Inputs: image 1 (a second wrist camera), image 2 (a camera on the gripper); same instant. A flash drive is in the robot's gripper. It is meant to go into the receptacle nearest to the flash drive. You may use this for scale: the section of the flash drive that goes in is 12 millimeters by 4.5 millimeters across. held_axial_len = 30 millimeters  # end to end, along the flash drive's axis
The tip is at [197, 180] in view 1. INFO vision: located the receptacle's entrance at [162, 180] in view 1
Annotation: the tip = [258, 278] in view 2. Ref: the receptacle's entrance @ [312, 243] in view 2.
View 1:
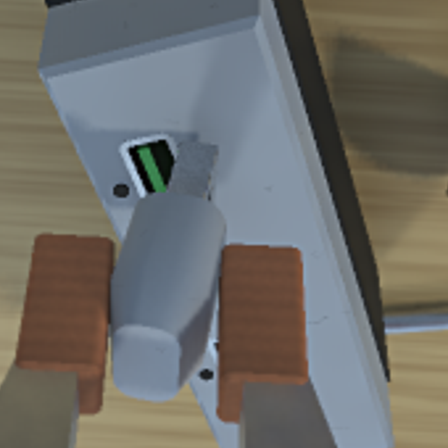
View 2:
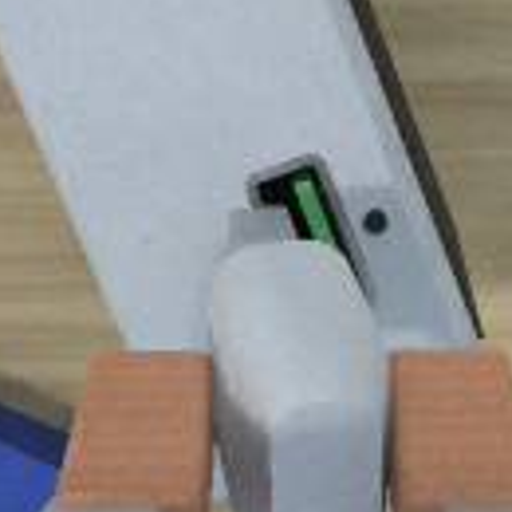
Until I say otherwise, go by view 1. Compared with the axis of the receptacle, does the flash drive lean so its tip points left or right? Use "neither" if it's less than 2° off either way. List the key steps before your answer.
Tip at [197, 180]
20 mm back along its center line: [164, 298]
If it were straight, that would be at [193, 303]
The difference has a component of 29.3 px left
At about 9.26 px/mm, that's 29.3 / 9.26 = 3.2 mm
Its rear end leans asin(3.2 / 20) = 9° that way, so its tip points right
Answer: right

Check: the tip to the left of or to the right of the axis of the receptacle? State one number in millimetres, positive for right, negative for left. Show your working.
Tip at [197, 180], receptacle at [162, 180]
Gap along the axis ≈ 1.9 mm
Pushed straight in, it lands at [198, 170]
Its miss has a component of 35.3 px right
Scale that way ≈ 8.25 px/mm
Offset = 35.3 / 8.25 = 4.3 mm
Answer: 4.3

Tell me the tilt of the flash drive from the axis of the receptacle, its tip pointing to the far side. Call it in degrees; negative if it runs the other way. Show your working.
Tip at [197, 180]
20 mm back along its center line: [164, 298]
If it were straight, that would be at [193, 303]
The difference has a component of 2.5 px to the near side
At about 6.29 px/mm, that's 2.5 / 6.29 = 0.4 mm
Its rear end leans asin(0.4 / 20) = 1° that way, so its tip points to the far side
Answer: 1

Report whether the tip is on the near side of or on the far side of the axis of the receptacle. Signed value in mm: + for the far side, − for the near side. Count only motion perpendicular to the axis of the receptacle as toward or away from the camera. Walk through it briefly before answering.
View 1: tip at [197, 180], receptacle at [162, 180]
View 2: tip at [258, 278], receptacle at [312, 243]
Let g be the gap along the axis, d the offset away from view 1's camera, and s the offset to the right in view 1
s ≈ 4.3 mm
In view 1 it looks -0.3 mm out along the axis: 0.66 g + 0.75 d - 0.02 s = -0.3
In view 2 it looks 2.6 mm out along the axis: 0.39 g - 0.92 d - 0.01 s = 2.6
Solving: g = 2.0 mm, d = -2.0 mm
Answer: -2.0

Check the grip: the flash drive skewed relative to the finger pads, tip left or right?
right

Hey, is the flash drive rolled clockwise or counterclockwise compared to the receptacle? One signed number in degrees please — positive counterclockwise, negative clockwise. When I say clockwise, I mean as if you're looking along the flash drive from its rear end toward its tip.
-20

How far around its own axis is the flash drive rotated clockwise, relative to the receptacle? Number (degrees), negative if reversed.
20
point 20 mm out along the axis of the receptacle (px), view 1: [154, 301]
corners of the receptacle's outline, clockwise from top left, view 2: [254, 183], [314, 162], [369, 301], [310, 322]
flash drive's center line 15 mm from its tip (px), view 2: [288, 370]
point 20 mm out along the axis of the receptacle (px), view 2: [316, 361]
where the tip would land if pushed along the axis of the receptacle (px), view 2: [258, 268]
